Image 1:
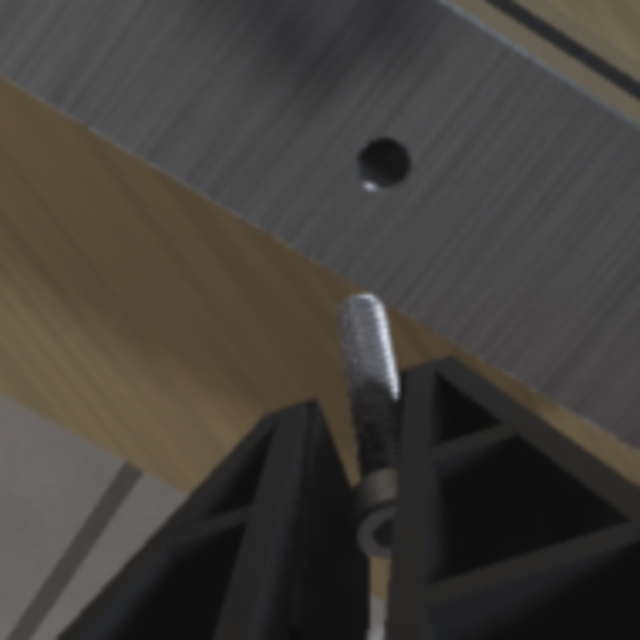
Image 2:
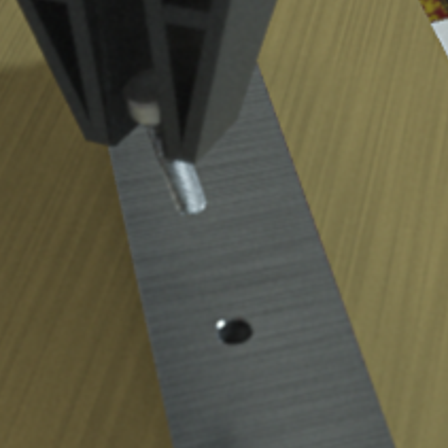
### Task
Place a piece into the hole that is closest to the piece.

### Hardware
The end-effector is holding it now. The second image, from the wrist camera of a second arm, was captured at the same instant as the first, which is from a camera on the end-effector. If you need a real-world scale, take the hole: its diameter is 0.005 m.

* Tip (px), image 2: x=190, y=203
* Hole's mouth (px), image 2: x=234, y=330
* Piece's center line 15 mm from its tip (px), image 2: x=164, y=130
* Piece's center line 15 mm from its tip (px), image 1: x=382, y=450
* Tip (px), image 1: x=360, y=312
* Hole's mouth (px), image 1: x=384, y=164
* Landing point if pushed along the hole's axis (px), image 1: x=347, y=179
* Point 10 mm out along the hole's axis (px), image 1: x=391, y=215
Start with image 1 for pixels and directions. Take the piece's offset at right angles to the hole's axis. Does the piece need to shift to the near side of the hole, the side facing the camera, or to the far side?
near
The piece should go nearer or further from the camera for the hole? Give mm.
Nearer, 1.0 mm.
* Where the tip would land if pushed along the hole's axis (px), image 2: x=211, y=325
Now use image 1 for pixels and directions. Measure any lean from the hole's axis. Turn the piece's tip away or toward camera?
away
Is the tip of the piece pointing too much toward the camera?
Yes
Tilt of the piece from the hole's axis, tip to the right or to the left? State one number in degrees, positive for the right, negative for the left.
-2
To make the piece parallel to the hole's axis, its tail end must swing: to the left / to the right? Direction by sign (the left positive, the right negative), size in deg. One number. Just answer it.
+2
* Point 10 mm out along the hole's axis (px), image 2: x=227, y=281
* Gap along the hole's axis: 23.6 mm
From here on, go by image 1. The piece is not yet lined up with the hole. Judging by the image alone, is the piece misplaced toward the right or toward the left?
Toward the left
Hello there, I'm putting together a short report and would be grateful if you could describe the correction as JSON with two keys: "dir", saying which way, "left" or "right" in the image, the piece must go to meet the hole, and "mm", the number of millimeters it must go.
{"dir": "right", "mm": 3.5}
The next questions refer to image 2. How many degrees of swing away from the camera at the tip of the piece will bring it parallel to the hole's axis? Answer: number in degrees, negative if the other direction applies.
-10
